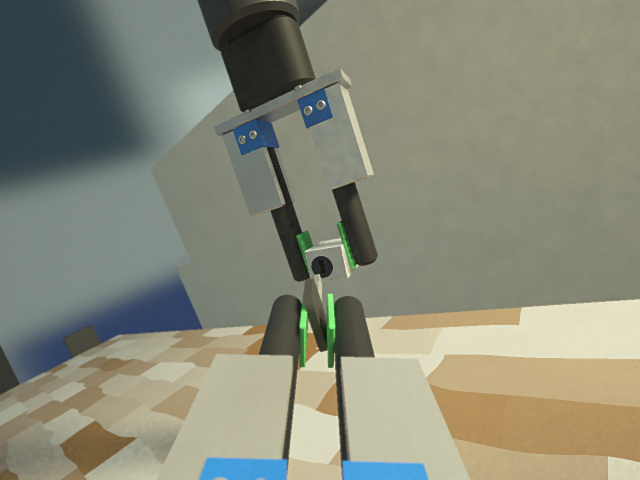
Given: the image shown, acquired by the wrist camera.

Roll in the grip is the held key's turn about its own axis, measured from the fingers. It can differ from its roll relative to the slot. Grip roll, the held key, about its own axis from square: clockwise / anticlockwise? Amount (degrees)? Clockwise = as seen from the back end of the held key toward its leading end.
18° anticlockwise
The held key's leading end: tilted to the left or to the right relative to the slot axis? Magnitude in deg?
17° left
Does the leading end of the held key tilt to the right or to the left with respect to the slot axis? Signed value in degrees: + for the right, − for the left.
-17
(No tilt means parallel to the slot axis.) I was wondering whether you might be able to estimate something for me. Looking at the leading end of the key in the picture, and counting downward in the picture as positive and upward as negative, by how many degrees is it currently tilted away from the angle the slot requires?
-6°
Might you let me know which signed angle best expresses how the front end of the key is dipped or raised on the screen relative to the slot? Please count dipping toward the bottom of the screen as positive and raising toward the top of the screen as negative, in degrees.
-6°
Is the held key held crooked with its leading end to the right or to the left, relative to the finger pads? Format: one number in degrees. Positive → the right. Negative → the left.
0
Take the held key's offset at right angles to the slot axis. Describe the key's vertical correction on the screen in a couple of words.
Move it up
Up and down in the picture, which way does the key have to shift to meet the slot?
Up
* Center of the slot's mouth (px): (321, 266)
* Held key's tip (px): (317, 276)
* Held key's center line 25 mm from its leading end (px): (317, 295)
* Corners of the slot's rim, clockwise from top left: (318, 260), (322, 259), (325, 273), (321, 273)
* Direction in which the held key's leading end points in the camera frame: [0.02, -0.28, 0.96]
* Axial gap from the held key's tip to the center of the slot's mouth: 16 mm
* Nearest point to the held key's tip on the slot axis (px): (313, 273)
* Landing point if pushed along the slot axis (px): (325, 269)
